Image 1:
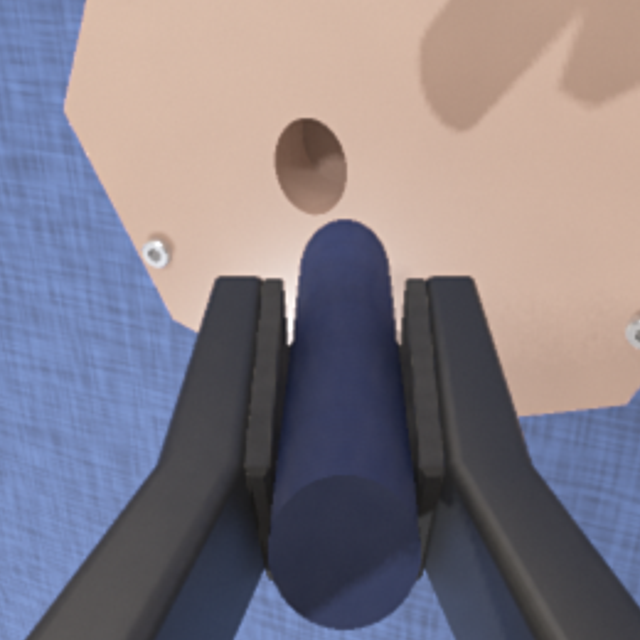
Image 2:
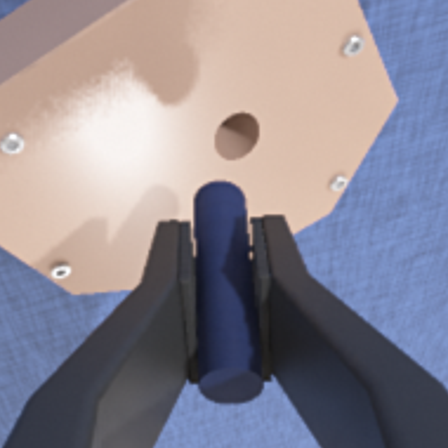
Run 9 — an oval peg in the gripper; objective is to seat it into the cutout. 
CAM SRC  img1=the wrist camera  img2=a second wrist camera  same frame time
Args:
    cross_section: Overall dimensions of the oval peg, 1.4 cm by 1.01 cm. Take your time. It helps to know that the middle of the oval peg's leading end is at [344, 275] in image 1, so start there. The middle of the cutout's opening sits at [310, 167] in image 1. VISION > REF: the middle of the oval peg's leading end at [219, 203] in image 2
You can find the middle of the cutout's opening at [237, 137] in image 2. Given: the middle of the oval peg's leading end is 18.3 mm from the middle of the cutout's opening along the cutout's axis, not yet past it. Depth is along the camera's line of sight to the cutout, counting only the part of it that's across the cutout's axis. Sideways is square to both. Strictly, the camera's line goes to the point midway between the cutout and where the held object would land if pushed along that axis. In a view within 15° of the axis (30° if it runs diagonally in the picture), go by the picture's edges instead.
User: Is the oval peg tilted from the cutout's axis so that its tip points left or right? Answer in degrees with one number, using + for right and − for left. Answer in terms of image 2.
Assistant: 17.0
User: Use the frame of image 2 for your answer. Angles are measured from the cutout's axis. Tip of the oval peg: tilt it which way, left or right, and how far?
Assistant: 17.0° to the left
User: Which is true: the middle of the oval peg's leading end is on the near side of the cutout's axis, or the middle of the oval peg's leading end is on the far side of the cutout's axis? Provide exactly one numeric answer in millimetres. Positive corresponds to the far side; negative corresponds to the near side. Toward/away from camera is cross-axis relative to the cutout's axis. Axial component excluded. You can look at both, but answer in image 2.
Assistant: -6.4
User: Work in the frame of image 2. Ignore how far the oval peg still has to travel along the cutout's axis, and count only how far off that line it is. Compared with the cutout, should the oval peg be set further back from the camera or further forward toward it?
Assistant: Further back
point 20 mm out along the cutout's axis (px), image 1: [249, 239]
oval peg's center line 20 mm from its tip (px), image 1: [344, 399]
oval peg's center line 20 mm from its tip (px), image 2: [225, 298]
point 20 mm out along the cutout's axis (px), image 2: [274, 206]
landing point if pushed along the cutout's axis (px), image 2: [189, 138]
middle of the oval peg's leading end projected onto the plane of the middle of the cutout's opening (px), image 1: [385, 203]
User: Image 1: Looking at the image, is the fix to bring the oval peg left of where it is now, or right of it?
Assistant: The fix is to bring it left.
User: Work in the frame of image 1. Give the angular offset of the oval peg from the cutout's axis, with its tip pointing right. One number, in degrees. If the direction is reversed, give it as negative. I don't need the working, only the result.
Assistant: -13.7
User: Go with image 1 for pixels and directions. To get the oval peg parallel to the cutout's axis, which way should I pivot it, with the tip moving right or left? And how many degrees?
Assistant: 13.7° right
